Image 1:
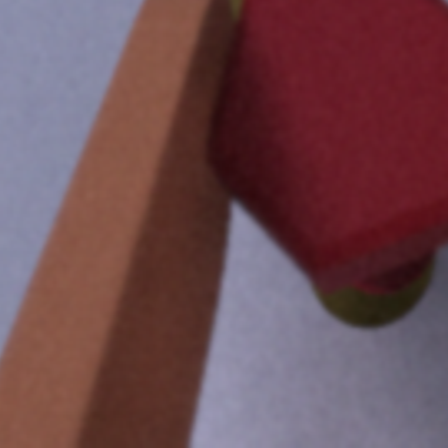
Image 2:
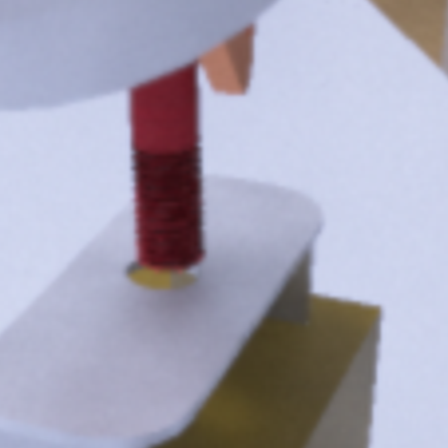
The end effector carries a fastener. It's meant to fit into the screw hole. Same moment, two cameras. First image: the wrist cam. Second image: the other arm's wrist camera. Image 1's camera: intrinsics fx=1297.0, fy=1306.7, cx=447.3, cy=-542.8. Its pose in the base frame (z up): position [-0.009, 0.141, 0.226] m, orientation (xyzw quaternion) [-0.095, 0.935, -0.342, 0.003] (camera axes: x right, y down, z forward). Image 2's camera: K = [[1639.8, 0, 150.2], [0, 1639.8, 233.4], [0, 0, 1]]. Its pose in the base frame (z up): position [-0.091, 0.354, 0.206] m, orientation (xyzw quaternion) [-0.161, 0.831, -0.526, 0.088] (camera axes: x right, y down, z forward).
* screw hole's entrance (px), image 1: [370, 250]
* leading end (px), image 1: [382, 224]
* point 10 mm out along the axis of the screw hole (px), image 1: [372, 230]
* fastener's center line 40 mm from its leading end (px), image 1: [356, 119]
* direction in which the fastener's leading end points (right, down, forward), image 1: [0.01, 0.64, 0.77]
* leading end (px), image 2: [171, 258]
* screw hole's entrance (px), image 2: [162, 272]
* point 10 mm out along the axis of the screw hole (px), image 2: [164, 219]
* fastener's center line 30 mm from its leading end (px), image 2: [163, 92]
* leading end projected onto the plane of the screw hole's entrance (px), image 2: [170, 268]
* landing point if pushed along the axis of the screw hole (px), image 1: [382, 228]
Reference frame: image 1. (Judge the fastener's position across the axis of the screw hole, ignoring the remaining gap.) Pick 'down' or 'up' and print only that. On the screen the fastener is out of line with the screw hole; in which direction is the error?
up
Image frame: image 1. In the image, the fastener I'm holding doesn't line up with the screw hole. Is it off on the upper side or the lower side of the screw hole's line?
upper
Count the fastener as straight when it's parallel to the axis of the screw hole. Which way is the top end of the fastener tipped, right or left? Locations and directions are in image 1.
It's tipped left.
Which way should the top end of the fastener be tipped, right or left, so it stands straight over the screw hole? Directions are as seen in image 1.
It should be tipped right.
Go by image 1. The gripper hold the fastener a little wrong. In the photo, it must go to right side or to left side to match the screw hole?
Left side
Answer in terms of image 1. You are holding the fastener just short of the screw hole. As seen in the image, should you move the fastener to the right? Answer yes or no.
No
